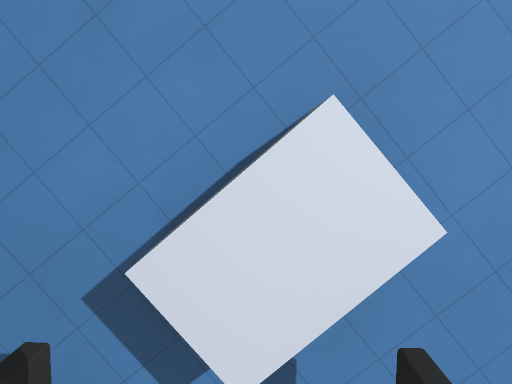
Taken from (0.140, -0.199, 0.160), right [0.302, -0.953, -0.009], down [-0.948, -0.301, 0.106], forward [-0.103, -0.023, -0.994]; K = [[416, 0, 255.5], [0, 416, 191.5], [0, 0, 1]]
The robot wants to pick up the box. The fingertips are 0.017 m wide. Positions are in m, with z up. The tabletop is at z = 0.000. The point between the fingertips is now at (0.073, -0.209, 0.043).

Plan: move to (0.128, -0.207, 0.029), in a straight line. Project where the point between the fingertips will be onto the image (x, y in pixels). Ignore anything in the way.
(271, 192)

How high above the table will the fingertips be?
0.029 m

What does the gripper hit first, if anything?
The box

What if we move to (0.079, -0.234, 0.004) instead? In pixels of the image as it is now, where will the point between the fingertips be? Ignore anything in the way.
(298, 325)

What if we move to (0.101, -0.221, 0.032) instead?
(287, 287)

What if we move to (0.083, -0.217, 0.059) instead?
(261, 381)
